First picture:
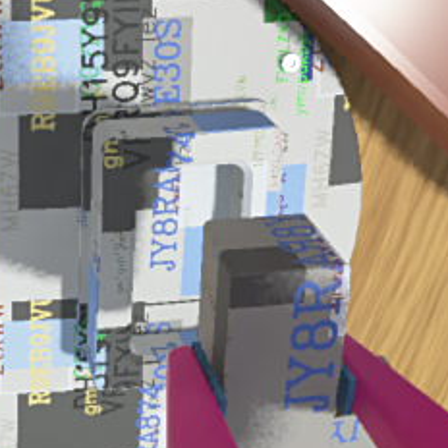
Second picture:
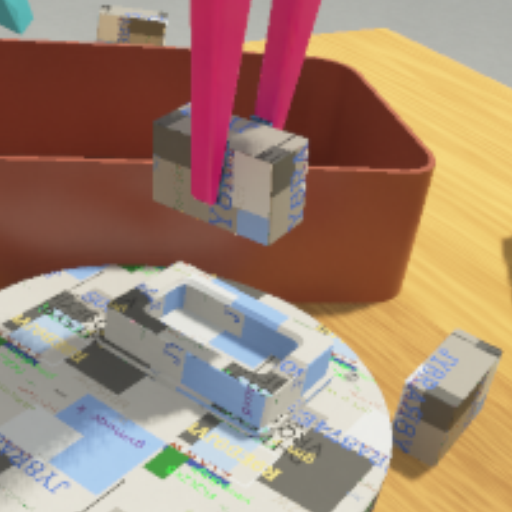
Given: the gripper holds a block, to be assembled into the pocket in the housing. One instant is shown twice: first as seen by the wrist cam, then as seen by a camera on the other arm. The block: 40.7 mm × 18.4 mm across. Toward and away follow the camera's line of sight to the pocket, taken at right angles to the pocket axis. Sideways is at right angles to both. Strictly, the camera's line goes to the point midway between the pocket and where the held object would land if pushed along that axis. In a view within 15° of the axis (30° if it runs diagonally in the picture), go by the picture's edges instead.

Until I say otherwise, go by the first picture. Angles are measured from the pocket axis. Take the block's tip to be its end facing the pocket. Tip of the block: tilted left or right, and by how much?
Right by 2°
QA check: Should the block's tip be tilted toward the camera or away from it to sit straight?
The tip should be tilted 6° toward the camera.
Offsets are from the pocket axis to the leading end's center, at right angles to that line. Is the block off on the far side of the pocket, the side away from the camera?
No
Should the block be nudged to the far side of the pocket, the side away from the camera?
Yes
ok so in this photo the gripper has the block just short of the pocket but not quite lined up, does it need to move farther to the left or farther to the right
farther to the left
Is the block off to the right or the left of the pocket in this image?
The right
